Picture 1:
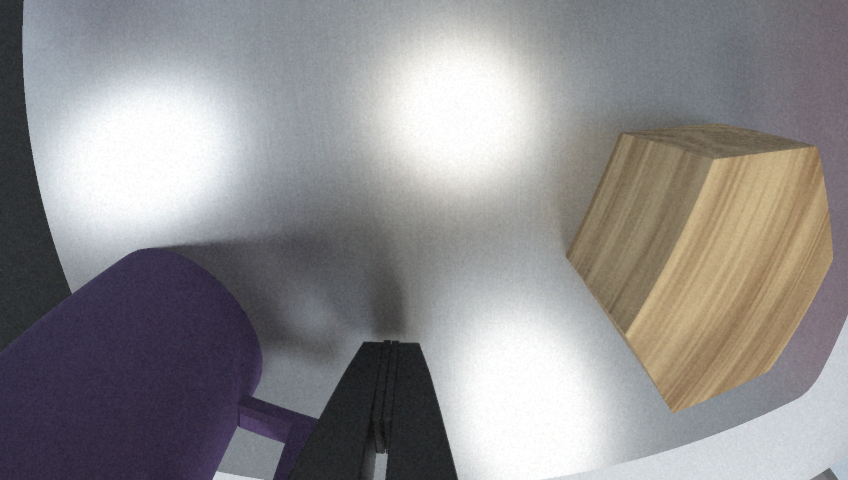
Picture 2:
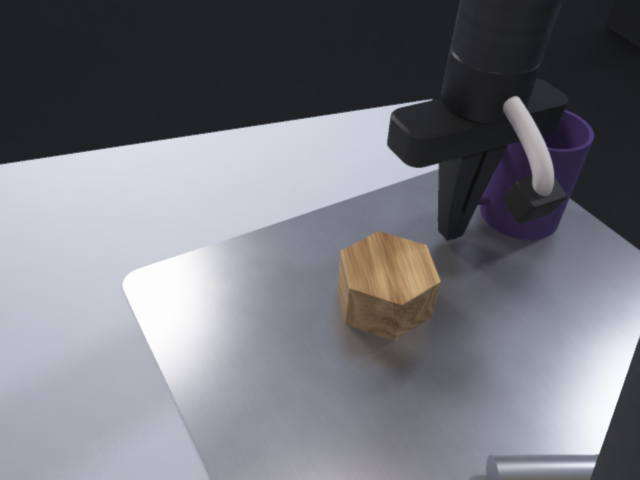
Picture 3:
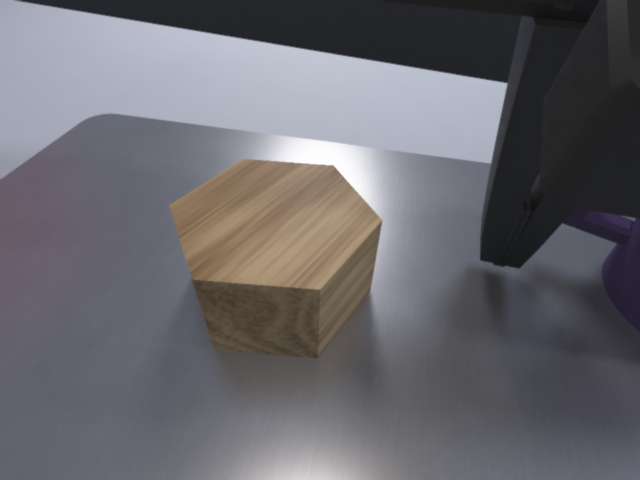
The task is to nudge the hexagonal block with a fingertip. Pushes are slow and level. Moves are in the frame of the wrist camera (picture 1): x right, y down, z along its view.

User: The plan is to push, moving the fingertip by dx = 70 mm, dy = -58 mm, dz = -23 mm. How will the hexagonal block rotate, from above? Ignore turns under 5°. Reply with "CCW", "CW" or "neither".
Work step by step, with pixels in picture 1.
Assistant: The push goes from (392, 358) to (635, 168).
In picture 1, it goes mostly right.
The center of mass is at (710, 258). Projected to the push's height, it's at (686, 241).
The push's line passes above the center of mass.
Pushing right, above the center of mass, turns it clockwise.
Answer: CW

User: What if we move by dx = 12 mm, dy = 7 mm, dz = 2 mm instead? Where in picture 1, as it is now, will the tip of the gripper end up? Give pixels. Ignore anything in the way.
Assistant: (428, 375)

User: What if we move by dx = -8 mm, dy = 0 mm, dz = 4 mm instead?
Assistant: (370, 354)
